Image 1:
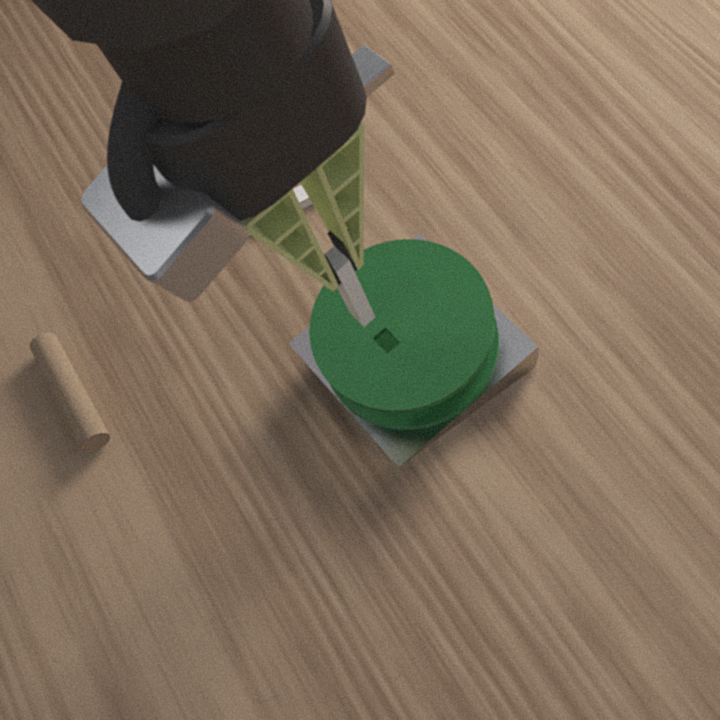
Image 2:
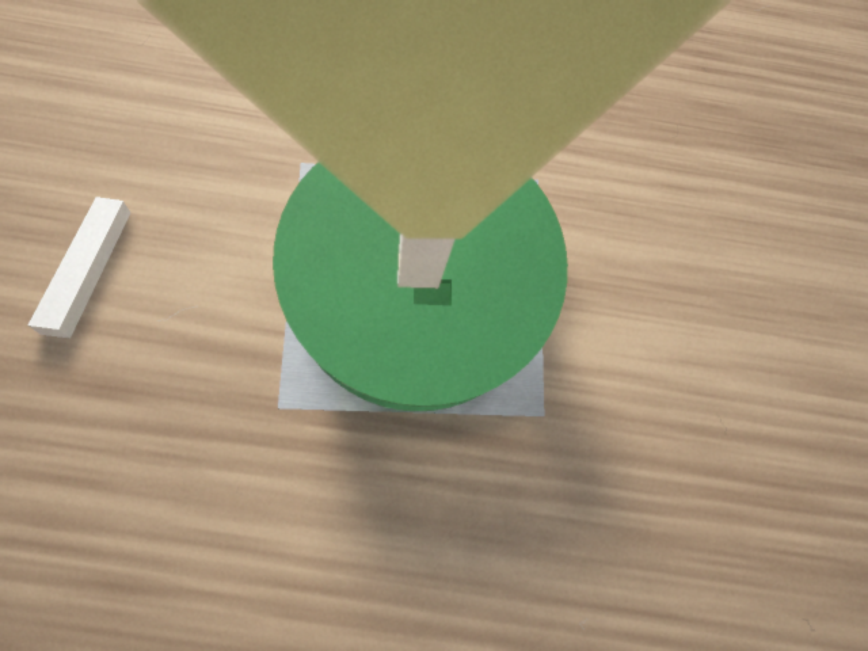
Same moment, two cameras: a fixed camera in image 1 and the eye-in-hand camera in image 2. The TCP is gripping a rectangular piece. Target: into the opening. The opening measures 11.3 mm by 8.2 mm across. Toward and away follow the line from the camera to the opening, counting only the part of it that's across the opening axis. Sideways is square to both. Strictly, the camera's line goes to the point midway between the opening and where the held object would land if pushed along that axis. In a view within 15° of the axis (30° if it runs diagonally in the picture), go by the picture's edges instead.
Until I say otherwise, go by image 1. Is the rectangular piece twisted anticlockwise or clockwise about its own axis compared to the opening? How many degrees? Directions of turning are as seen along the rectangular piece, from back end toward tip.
1° anticlockwise
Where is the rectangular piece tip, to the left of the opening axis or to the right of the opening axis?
Left
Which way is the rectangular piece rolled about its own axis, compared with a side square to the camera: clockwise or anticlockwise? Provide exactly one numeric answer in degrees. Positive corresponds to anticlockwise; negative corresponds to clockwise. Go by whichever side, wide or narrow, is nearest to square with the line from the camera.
17
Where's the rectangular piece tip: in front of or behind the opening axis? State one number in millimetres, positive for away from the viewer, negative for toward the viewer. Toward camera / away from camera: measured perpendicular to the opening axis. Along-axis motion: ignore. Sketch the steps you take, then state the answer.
Image 1: tip at (362, 315), opening at (386, 340)
Image 2: tip at (418, 274), opening at (432, 291)
Let g be the gap along the axis, d the offset away from image 1's camera, and s the offset to the right in image 1
s ≈ -4.8 mm
In image 1 it looks 14.9 mm out along the axis: 0.43 g + 0.9 d + 0.01 s = 14.9
In image 2 it looks -4.7 mm across the axis (right is positive): -1.0 d + 0.02 s = -4.7
Solving: g = 25.1 mm, d = 4.6 mm
Answer: 4.6
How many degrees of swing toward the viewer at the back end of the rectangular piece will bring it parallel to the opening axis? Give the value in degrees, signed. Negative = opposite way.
0
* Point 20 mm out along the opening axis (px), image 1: (378, 323)
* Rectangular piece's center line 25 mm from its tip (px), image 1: (350, 290)
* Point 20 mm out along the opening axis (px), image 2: (439, 269)
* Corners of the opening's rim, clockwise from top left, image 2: (414, 277), (451, 279), (451, 305), (413, 304)
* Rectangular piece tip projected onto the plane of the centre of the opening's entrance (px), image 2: (412, 301)
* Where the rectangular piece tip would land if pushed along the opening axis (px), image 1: (373, 336)
